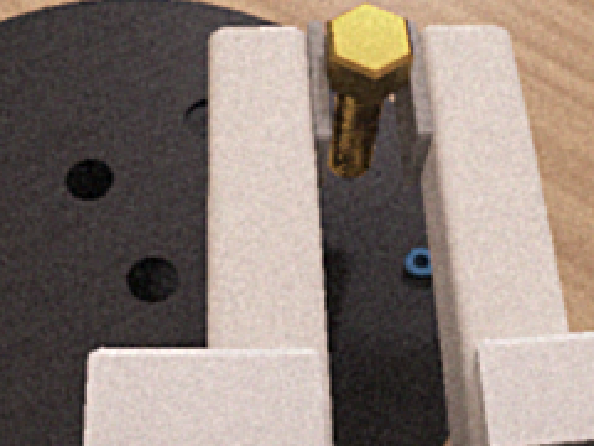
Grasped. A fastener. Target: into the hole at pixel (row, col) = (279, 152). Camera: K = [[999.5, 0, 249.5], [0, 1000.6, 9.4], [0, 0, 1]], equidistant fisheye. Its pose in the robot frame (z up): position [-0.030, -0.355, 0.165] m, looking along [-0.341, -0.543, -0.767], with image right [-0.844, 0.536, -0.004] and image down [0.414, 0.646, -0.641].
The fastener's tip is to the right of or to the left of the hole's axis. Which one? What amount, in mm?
26 mm right
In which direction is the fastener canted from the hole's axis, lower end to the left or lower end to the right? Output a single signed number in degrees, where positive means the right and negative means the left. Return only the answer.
-0.8
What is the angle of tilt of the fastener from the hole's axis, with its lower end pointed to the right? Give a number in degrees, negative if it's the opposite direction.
-0.8
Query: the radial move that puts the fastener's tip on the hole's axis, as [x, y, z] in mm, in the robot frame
[29.2, -2.5, 0.0]
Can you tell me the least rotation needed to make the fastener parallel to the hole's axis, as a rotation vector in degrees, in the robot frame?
[0, 1, 0]
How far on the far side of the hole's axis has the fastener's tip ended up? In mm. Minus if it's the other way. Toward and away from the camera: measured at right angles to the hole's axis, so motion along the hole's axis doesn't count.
13
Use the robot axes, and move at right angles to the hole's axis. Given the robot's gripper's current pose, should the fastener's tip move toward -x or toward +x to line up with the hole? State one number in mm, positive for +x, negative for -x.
29
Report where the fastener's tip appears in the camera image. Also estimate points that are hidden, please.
(349, 161)
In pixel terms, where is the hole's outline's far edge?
(153, 255)
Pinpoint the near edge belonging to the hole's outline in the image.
(151, 303)
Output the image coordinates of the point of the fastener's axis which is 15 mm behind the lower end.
(360, 96)
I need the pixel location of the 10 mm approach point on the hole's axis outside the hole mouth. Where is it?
(145, 245)
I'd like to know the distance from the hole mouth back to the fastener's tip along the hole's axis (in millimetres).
8
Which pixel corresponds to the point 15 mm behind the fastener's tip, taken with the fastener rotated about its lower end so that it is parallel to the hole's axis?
(358, 96)
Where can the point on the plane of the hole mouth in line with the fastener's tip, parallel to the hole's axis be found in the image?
(344, 189)
